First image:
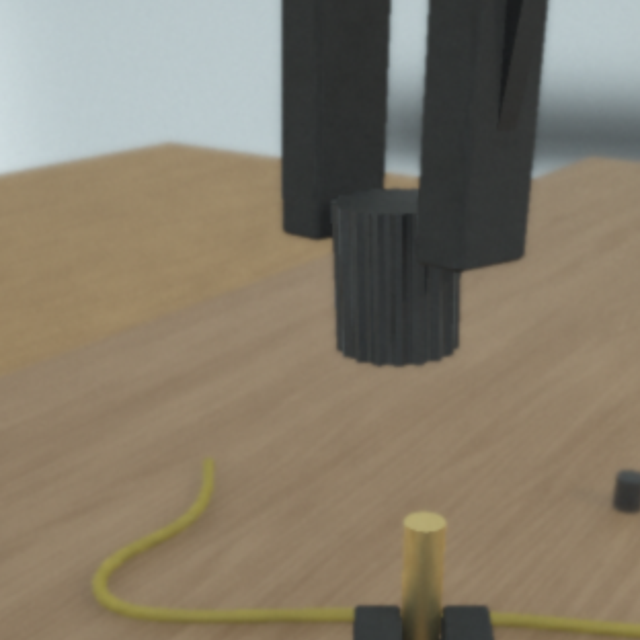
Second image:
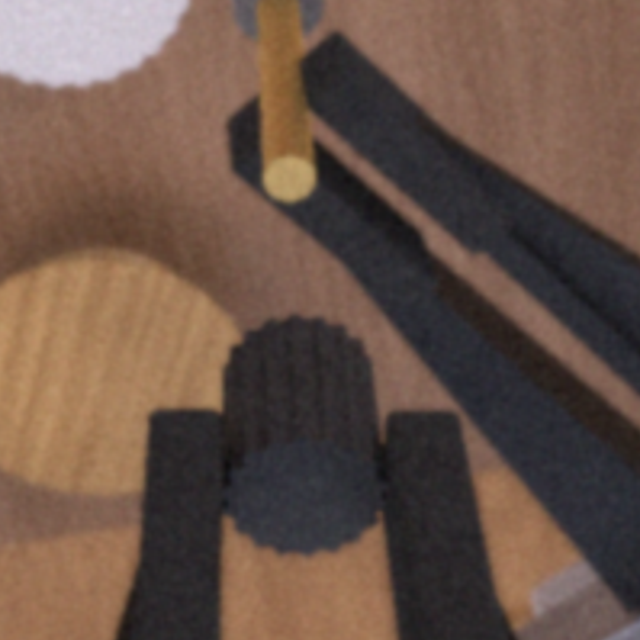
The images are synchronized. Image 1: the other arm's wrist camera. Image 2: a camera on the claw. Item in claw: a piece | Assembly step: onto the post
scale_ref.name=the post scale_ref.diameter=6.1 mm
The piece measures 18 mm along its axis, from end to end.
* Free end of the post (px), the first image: (424, 521)
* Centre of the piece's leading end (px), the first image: (397, 345)
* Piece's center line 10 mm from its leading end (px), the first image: (397, 269)
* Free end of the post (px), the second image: (289, 178)
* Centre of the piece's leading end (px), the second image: (297, 372)
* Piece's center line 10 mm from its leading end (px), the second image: (301, 438)
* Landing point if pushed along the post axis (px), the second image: (288, 227)
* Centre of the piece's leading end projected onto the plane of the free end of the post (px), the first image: (393, 538)

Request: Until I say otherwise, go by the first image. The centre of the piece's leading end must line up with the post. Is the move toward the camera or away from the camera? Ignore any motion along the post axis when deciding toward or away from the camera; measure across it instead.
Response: Away

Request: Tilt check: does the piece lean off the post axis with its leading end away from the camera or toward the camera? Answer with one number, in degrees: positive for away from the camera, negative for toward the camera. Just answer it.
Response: +2

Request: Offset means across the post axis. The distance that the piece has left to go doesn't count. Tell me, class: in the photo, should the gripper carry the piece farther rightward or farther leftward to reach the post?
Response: It should carry it farther rightward.

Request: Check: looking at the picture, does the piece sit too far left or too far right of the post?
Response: Too far left

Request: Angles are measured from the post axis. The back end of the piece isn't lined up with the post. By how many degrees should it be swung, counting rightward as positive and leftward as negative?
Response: +2°

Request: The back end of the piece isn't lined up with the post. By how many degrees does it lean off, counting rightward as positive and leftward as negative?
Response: -2°

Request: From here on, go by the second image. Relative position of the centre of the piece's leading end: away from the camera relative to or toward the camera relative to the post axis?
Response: Away
